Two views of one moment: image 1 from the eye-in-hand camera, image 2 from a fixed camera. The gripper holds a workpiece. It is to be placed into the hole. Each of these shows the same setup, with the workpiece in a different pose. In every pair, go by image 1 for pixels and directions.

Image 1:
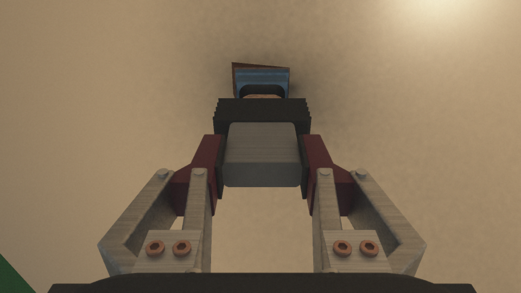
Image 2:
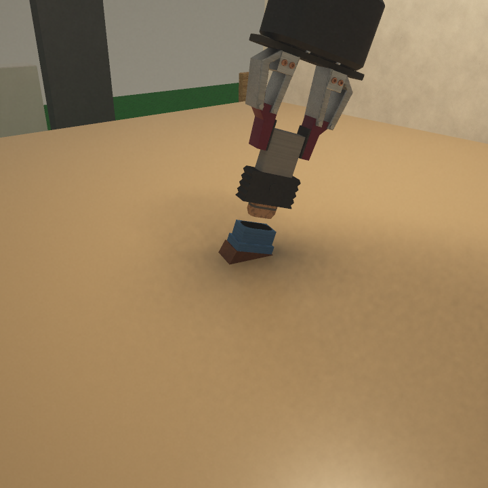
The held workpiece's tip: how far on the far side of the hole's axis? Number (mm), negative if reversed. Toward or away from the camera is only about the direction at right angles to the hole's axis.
0.0

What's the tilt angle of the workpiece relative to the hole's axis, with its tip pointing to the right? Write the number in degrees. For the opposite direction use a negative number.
0

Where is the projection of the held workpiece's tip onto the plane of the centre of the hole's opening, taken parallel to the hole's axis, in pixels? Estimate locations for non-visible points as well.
(262, 96)

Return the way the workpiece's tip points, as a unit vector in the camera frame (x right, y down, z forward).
[0.00, -0.53, 0.85]

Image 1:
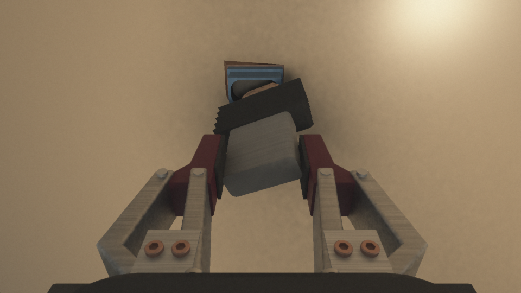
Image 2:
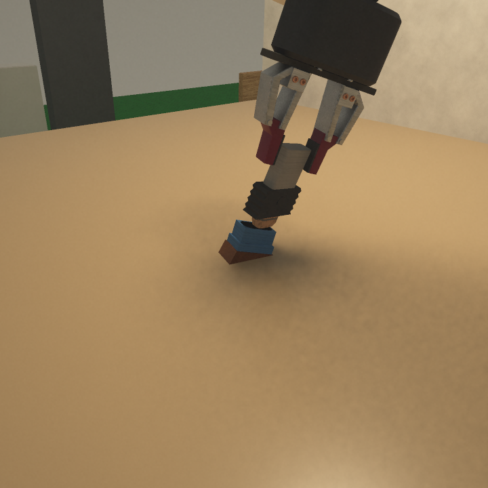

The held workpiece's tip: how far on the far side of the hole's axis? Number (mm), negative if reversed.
0.4

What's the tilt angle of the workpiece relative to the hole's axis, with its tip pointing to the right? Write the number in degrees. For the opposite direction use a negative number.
0

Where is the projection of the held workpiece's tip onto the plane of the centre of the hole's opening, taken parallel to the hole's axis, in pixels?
(263, 93)

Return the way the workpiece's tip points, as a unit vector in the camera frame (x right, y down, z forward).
[0.01, -0.61, 0.80]

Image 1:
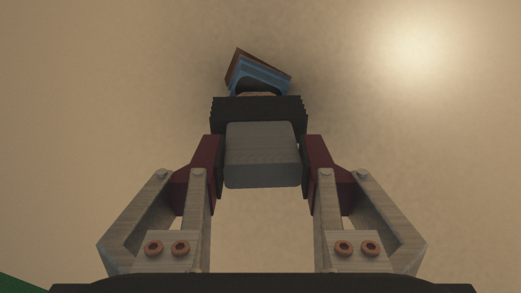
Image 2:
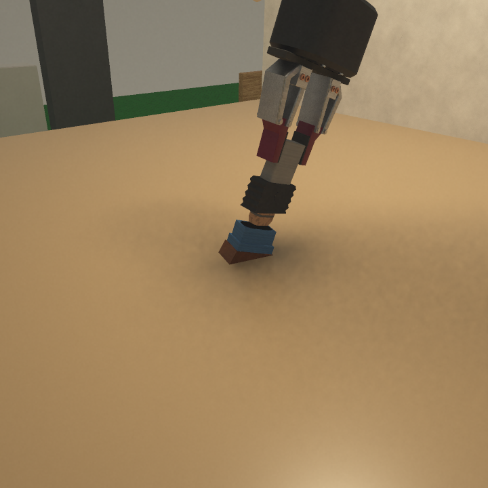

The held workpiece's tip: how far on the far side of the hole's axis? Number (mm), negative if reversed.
2.8

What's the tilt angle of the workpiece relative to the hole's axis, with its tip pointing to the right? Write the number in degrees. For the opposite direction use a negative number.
-3

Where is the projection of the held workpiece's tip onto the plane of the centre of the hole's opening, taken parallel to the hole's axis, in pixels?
(256, 97)

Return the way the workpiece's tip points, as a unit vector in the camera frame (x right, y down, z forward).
[-0.05, -0.56, 0.83]

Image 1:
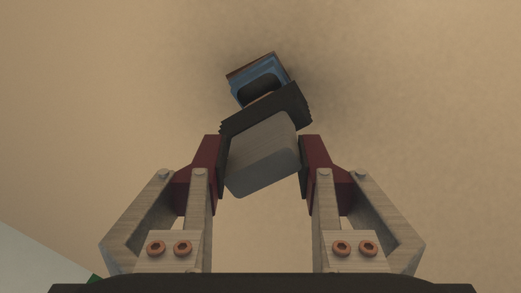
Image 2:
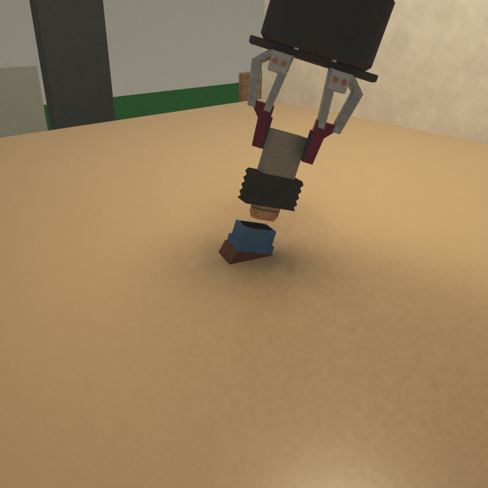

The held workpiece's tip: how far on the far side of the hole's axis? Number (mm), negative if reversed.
5.6

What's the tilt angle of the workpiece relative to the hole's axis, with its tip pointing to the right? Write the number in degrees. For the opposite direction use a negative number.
1

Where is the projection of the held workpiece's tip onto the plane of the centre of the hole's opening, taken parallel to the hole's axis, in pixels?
(263, 98)

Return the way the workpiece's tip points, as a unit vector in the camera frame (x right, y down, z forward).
[0.01, -0.51, 0.86]

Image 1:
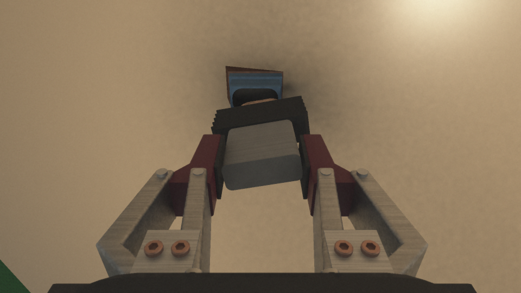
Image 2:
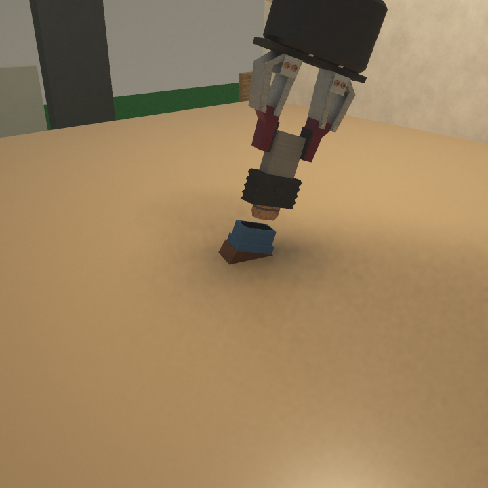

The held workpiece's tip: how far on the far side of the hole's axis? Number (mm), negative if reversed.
1.7

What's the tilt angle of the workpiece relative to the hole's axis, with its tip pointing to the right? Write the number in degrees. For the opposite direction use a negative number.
-1

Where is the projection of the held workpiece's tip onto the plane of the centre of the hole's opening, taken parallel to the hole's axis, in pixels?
(260, 102)

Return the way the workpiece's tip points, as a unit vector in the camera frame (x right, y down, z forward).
[-0.01, -0.47, 0.88]

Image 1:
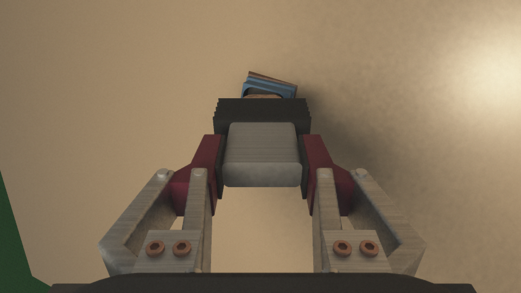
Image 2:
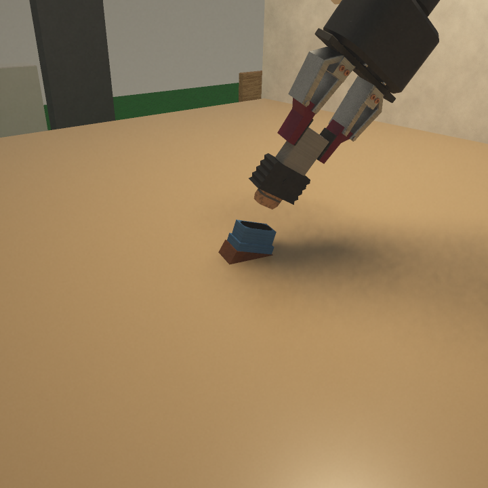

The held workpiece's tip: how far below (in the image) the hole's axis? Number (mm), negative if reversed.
-4.5

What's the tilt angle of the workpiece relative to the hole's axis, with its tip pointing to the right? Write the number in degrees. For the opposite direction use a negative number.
-13

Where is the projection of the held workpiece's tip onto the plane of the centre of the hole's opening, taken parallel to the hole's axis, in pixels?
(268, 96)

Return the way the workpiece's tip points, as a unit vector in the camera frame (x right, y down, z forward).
[0.00, -0.53, 0.85]
